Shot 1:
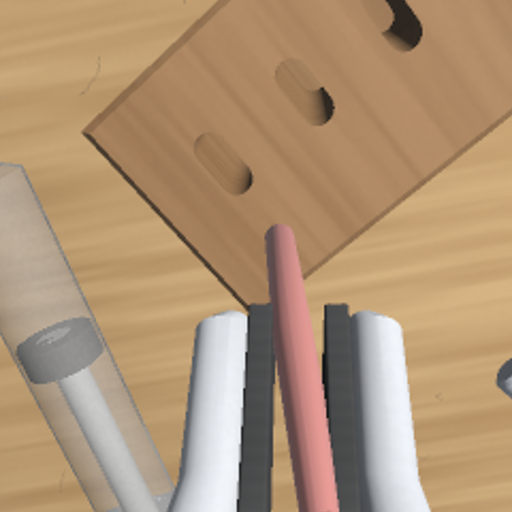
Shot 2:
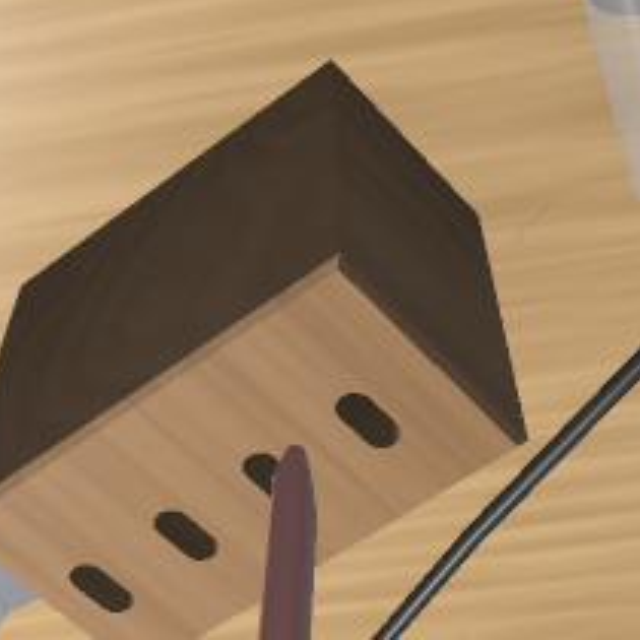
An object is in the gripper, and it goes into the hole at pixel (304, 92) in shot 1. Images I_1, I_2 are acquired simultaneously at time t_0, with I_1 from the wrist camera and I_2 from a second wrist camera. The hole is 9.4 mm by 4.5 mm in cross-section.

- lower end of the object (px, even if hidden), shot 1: (282, 248)
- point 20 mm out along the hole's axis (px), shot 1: (305, 118)
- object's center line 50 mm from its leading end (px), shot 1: (311, 456)
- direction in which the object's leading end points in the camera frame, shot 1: [-0.06, -0.43, 0.90]
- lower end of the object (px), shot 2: (298, 462)
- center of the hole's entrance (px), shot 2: (275, 479)
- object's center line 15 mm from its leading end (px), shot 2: (287, 600)
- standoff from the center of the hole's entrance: 13 mm
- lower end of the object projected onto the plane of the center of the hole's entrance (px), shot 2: (298, 369)
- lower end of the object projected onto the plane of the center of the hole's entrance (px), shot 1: (283, 220)
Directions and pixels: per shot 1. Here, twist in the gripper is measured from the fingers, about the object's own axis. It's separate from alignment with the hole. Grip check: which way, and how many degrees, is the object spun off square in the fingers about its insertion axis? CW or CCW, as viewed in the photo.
CCW 10°
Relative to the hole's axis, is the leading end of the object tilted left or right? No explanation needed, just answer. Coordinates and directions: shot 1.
left
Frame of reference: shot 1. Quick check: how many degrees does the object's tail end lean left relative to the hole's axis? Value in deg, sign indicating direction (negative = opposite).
-3
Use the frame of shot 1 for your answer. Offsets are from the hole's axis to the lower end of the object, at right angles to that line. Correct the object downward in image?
No
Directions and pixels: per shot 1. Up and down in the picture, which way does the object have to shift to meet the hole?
Up
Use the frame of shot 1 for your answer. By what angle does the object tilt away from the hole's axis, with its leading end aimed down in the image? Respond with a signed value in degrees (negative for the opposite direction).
1
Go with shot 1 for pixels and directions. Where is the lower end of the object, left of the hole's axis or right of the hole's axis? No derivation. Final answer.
left
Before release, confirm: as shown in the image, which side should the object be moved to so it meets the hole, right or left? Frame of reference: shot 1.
Right
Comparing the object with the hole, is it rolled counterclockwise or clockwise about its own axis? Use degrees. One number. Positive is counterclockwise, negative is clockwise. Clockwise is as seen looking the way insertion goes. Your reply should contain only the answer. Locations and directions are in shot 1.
-30
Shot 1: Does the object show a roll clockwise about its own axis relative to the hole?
yes
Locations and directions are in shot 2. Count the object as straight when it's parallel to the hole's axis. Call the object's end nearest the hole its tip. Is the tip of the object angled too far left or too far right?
Too far right
